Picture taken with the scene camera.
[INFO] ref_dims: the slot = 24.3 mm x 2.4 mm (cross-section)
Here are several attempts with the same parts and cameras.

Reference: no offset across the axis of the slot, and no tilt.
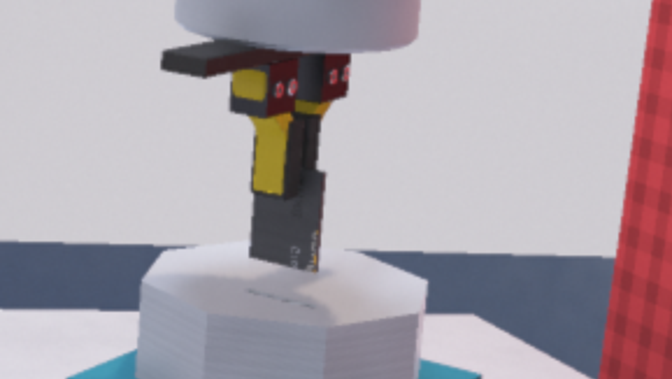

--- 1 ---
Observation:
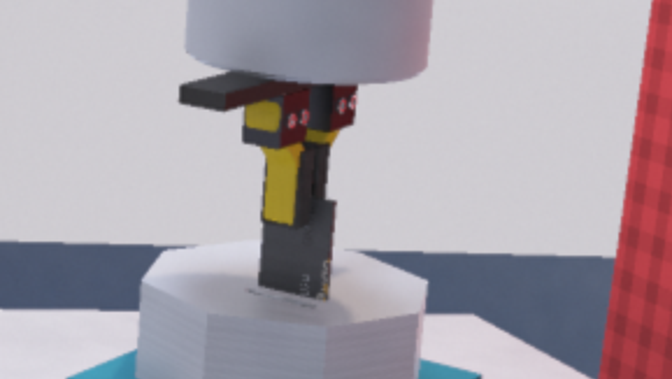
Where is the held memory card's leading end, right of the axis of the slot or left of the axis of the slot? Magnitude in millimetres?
Right, 3.7 mm
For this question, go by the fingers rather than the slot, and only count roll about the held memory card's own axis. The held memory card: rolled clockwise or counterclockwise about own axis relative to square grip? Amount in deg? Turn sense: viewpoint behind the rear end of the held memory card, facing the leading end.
0.0°
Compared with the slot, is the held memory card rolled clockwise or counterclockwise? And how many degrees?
Counterclockwise, 2.3°

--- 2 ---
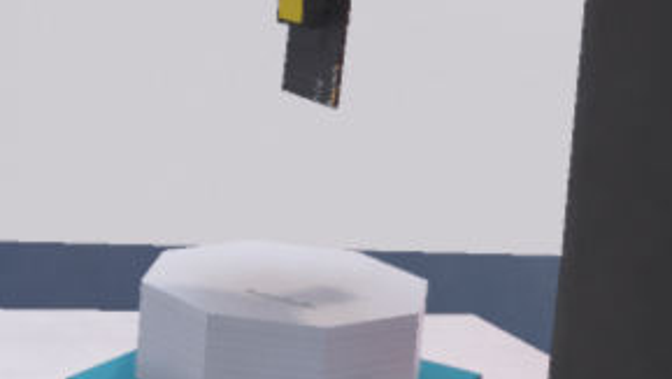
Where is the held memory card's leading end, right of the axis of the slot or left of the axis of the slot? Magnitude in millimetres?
Right, 4.0 mm
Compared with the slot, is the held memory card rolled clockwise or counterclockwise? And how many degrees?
Clockwise, 18.3°

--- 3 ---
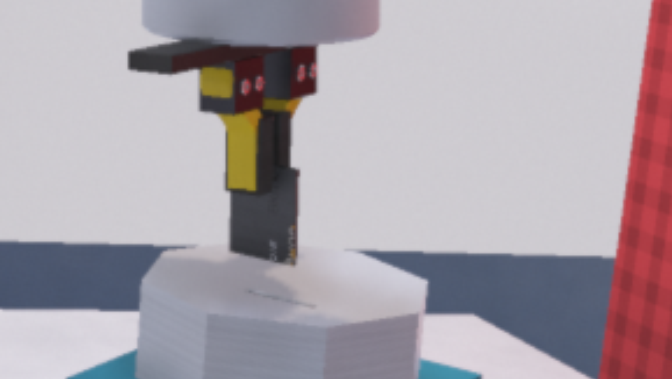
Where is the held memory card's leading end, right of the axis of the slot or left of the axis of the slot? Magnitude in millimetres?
Left, 6.6 mm
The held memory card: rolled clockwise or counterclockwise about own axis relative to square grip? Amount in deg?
0.0°
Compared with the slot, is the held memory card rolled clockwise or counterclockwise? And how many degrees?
Counterclockwise, 0.3°

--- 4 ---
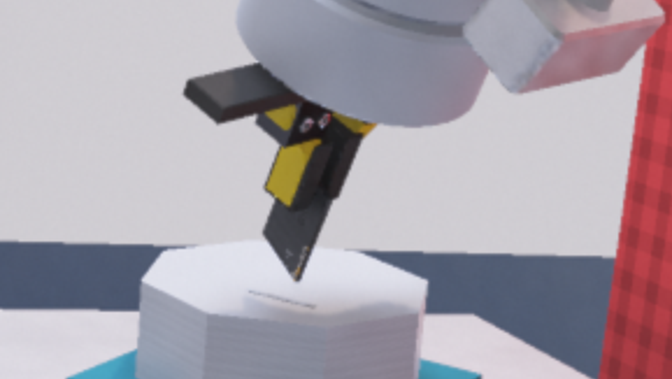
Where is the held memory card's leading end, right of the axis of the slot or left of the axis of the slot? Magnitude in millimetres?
Left, 1.0 mm
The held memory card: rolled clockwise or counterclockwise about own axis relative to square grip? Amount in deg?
Clockwise, 18.6°
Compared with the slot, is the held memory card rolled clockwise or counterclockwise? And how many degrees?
Clockwise, 29.3°

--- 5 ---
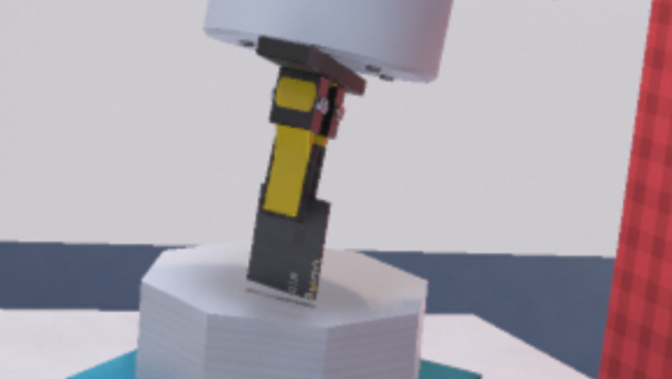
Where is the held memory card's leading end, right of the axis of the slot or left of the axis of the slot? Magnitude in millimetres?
Left, 0.1 mm
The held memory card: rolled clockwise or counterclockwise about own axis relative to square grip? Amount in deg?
Clockwise, 16.7°
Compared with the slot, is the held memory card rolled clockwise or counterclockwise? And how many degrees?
Counterclockwise, 1.5°

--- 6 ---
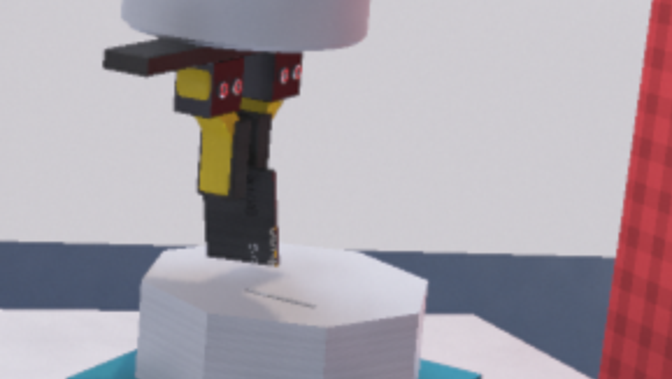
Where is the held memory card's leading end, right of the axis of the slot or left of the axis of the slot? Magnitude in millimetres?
Left, 12.5 mm
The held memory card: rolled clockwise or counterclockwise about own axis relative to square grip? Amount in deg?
Counterclockwise, 8.7°
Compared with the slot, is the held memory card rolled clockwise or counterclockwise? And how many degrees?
Counterclockwise, 8.8°

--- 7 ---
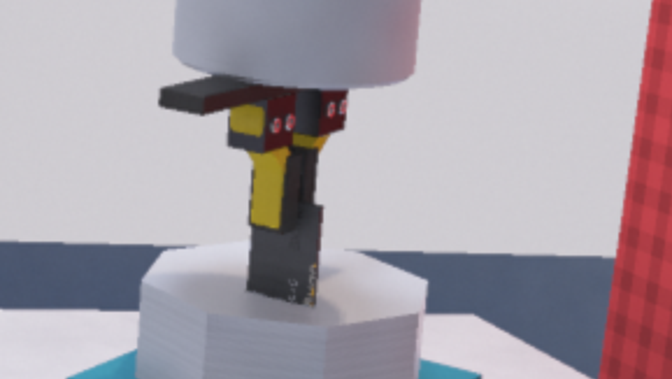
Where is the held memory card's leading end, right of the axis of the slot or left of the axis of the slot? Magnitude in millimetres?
Right, 0.1 mm
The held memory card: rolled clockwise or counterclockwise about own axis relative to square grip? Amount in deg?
0.0°
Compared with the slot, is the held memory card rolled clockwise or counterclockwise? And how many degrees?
0.0°
